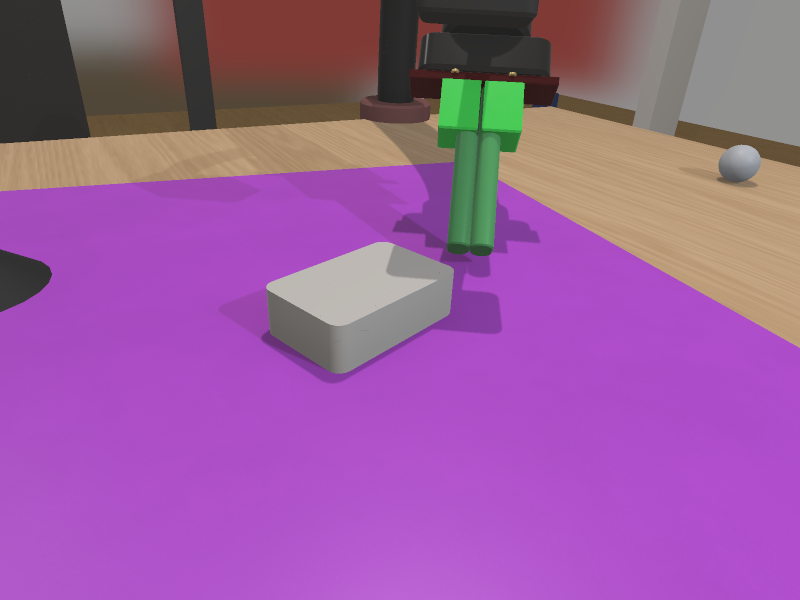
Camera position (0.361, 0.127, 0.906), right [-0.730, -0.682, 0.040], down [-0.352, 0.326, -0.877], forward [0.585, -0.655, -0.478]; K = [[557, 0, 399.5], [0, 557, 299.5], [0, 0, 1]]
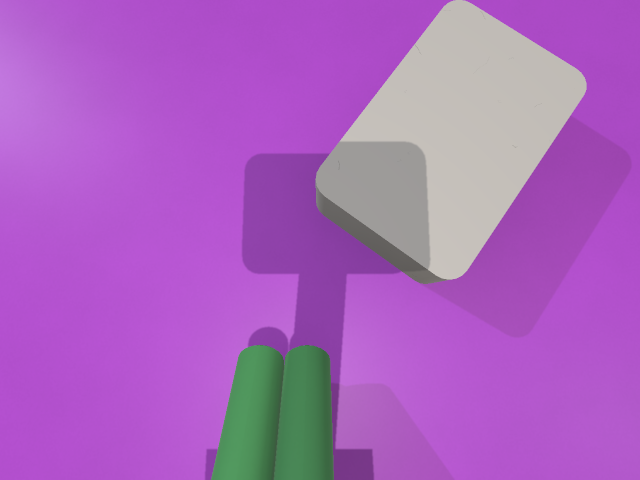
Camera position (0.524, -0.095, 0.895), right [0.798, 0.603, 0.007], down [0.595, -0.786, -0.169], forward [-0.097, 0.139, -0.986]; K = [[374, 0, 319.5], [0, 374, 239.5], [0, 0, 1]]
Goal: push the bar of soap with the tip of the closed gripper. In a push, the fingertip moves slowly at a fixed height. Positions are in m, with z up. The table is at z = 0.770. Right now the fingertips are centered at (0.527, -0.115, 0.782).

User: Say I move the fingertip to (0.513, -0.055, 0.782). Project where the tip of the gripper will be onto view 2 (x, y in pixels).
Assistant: (367, 181)

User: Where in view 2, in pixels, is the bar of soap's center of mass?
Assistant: (441, 146)

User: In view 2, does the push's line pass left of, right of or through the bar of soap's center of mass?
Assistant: Left of it

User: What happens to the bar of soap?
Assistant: It slides, and turns clockwise by about 10° (seen from above).
